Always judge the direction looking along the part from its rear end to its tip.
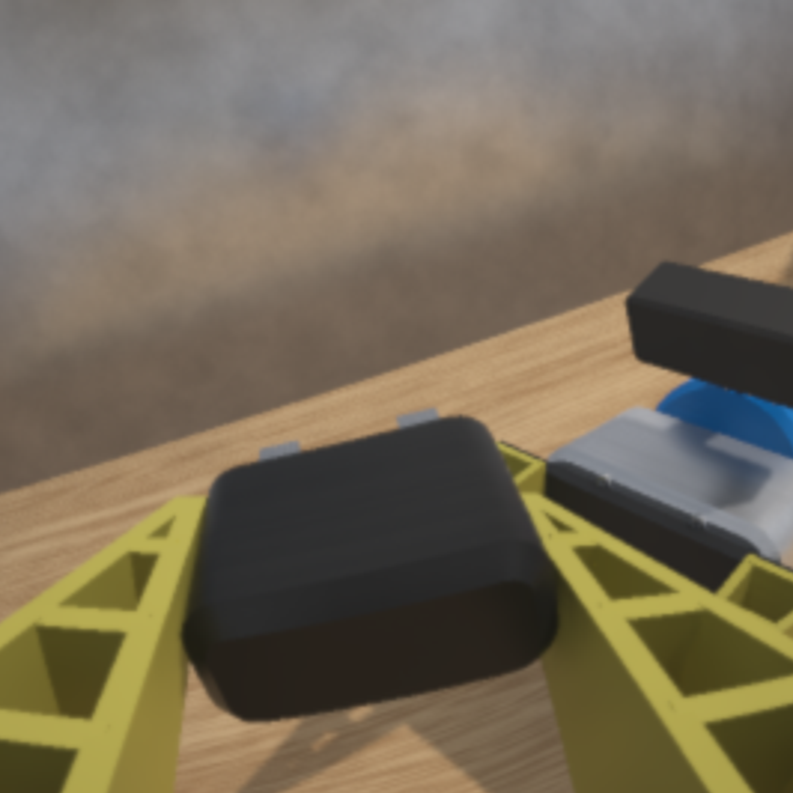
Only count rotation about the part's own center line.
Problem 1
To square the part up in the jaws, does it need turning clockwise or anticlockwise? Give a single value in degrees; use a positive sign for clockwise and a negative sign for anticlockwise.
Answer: +15
